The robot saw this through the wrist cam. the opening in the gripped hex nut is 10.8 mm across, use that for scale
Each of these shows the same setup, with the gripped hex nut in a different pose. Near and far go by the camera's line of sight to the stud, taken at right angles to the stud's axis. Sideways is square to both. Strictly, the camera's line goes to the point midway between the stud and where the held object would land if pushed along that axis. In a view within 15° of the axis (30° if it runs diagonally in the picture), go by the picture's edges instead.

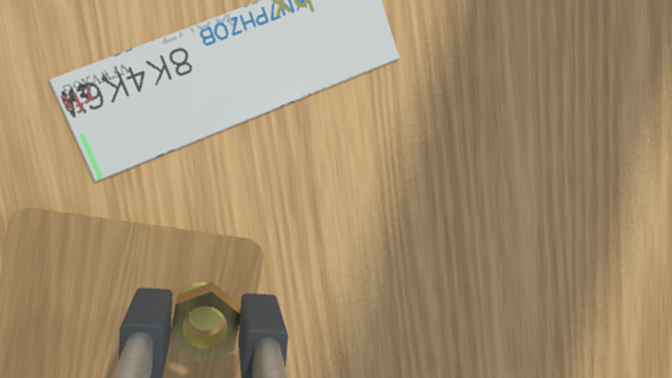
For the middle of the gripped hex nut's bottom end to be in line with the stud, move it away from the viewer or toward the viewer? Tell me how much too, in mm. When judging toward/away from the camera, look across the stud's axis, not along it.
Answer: 2 mm away
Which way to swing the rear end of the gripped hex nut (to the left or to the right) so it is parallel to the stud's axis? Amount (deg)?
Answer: 9° right

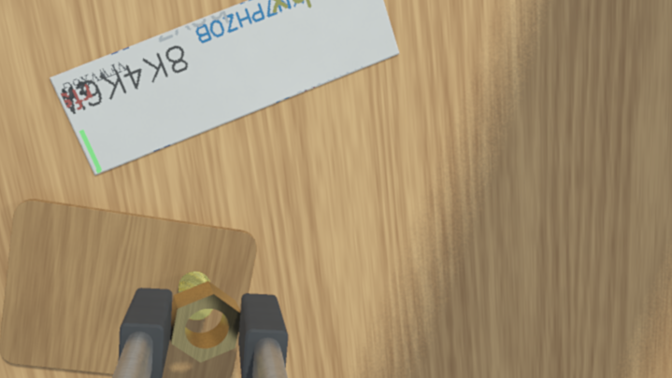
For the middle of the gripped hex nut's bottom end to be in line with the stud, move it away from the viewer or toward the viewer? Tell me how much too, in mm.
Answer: 4 mm away
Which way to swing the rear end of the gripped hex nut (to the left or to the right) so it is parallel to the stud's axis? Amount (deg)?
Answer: 5° left

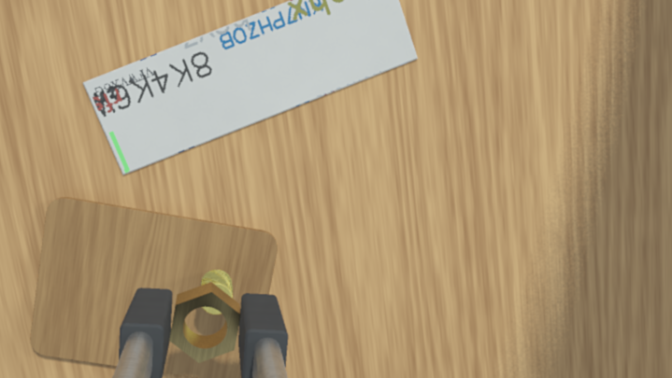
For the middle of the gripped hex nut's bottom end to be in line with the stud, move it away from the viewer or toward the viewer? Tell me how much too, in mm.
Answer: 2 mm away
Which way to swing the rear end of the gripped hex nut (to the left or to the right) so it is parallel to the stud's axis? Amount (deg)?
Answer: 1° left

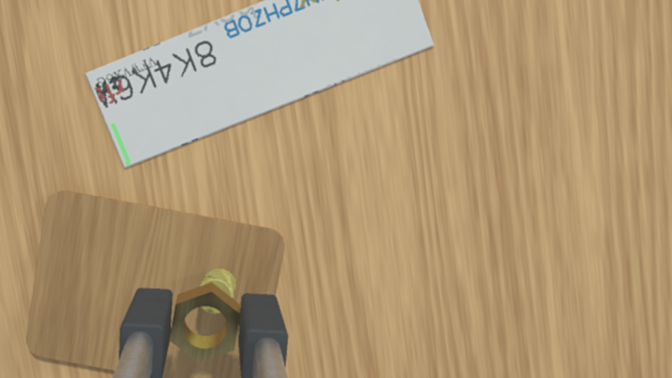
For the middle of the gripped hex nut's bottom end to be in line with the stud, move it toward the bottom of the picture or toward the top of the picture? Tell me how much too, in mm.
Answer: 3 mm up
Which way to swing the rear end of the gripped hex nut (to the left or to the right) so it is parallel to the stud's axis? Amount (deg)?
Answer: 5° left

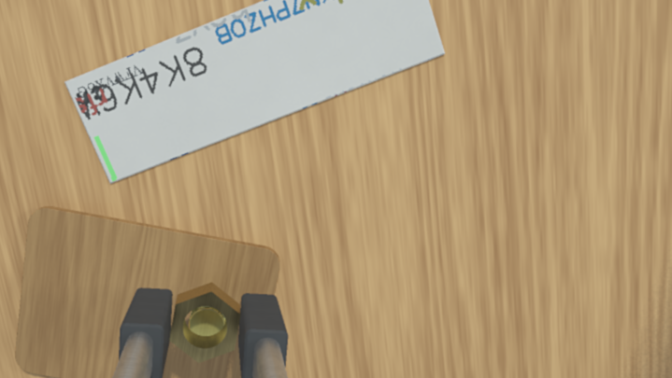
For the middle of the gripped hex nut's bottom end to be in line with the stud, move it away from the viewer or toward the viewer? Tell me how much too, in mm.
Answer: 4 mm away
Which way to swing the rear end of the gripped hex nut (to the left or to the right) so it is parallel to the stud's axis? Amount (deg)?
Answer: 4° left

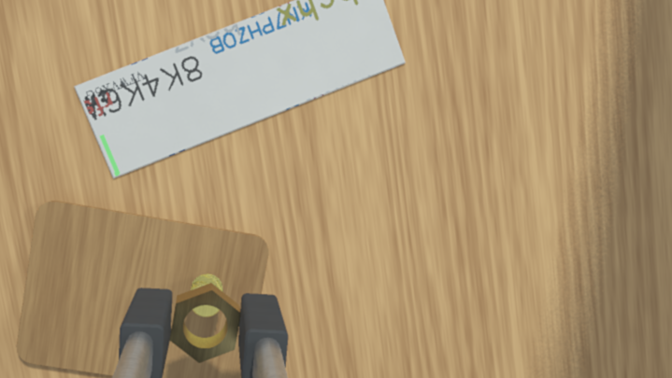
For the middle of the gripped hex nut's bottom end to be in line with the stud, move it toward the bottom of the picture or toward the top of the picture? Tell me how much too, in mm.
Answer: 0 mm
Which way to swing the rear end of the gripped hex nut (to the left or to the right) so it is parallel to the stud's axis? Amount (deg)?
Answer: 2° left

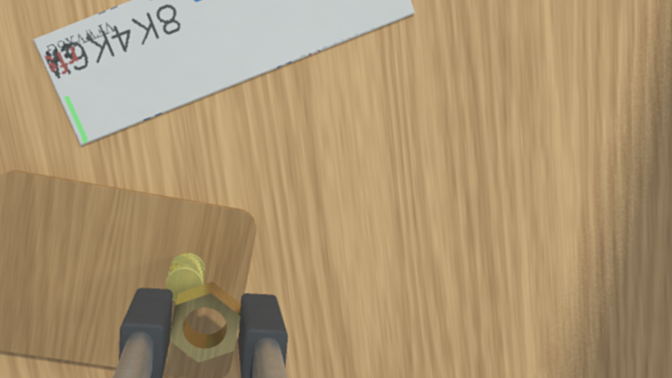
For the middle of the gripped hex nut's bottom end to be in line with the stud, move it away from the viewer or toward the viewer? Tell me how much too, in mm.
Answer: 7 mm toward
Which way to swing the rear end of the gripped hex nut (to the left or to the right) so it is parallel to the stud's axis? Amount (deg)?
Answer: 2° right

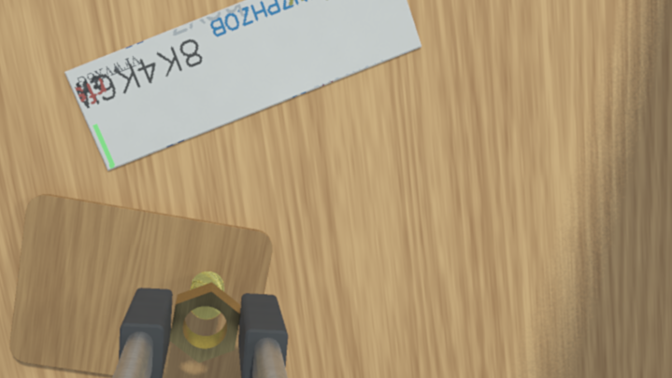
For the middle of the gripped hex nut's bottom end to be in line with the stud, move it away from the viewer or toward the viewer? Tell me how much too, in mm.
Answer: 0 mm
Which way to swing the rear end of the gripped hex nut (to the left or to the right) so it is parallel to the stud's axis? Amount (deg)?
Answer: 0°
